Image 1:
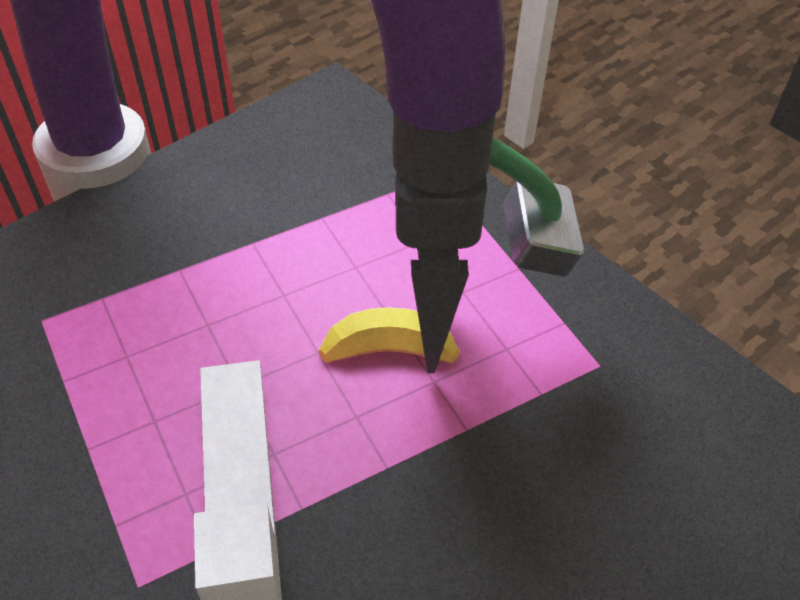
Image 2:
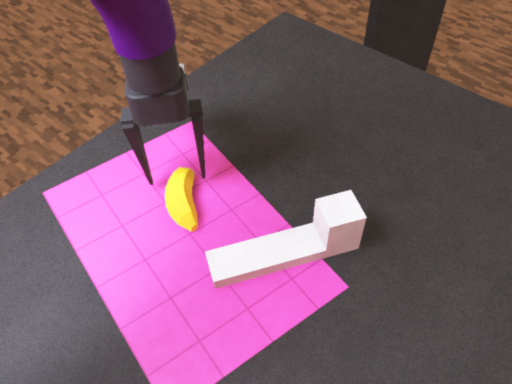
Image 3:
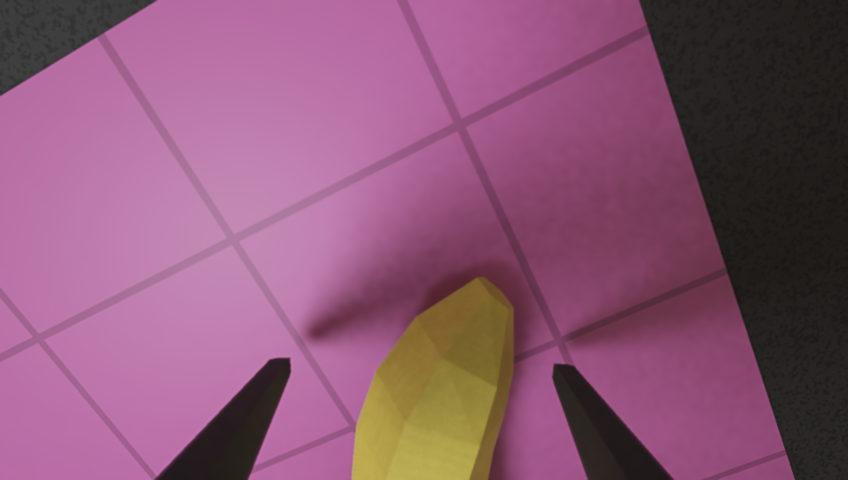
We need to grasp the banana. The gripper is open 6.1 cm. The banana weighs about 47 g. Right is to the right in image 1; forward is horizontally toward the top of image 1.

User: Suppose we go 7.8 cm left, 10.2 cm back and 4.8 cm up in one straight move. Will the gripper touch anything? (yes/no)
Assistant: yes
